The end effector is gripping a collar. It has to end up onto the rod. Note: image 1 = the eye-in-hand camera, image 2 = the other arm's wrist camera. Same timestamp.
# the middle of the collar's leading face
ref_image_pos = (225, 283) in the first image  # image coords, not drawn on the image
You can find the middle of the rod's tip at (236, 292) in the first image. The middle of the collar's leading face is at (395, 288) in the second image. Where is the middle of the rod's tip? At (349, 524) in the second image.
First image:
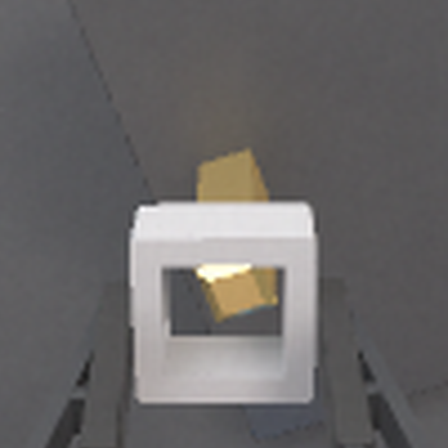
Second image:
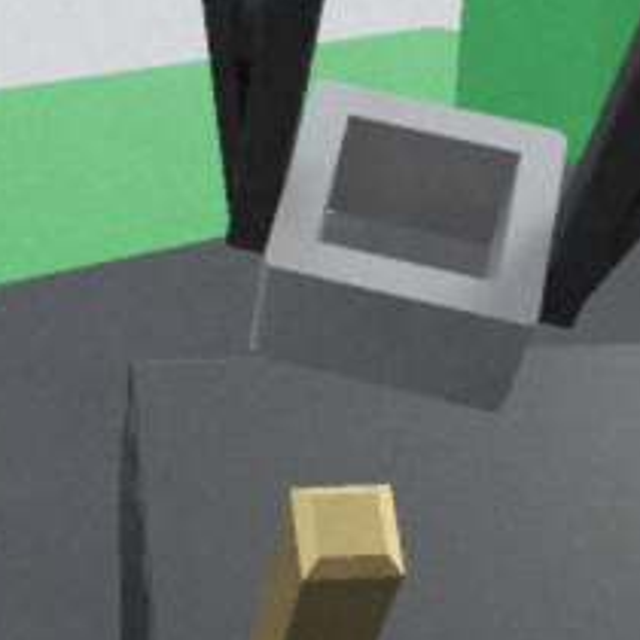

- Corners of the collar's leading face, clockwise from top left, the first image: (136, 204), (311, 203), (309, 358), (143, 359)
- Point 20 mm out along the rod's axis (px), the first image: (238, 348)
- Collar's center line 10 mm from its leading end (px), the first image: (224, 309)
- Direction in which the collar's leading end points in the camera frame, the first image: [0.01, -0.36, 0.93]
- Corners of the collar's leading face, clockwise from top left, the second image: (297, 172), (534, 226), (502, 416), (246, 355)
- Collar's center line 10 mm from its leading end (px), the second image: (412, 228)
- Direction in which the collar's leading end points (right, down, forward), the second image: [-0.06, 0.56, 0.82]
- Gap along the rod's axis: 25.8 mm
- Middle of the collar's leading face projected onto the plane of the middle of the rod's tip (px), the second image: (358, 408)
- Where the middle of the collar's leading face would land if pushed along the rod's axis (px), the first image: (224, 215)
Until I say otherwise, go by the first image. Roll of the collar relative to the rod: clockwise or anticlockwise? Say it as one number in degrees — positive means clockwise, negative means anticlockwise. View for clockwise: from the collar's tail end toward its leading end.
19
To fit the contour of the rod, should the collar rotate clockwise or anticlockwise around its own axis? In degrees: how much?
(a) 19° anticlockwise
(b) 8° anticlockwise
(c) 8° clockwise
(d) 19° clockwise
a
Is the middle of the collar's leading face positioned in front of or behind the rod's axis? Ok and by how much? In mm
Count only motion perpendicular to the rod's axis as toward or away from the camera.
16.0 mm in front
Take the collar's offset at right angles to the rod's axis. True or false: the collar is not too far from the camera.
True
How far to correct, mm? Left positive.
-1.9 mm
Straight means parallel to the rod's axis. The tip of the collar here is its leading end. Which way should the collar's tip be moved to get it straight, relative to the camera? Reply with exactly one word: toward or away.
toward
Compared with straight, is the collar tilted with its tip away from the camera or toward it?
It's tilted with its tip away from the camera.
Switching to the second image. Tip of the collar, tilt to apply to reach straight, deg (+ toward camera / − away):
-5°
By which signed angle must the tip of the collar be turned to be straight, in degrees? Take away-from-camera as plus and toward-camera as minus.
+5°
